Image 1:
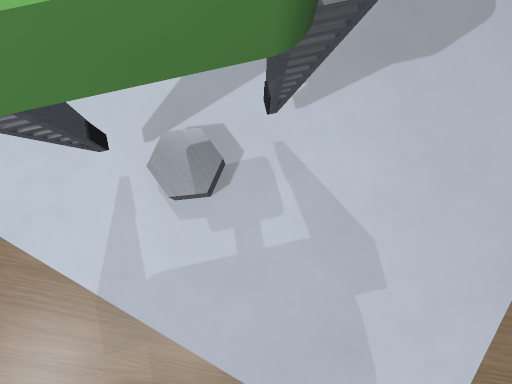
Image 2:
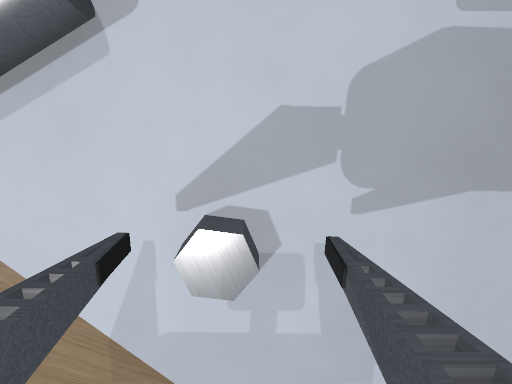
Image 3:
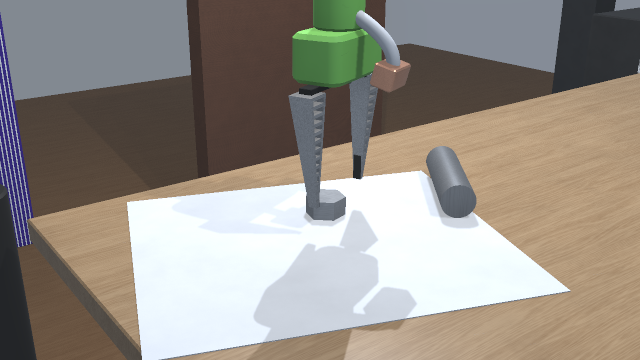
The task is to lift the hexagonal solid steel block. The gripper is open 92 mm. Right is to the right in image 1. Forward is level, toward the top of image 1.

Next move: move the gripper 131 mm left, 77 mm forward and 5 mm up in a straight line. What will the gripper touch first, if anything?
The solid steel rod
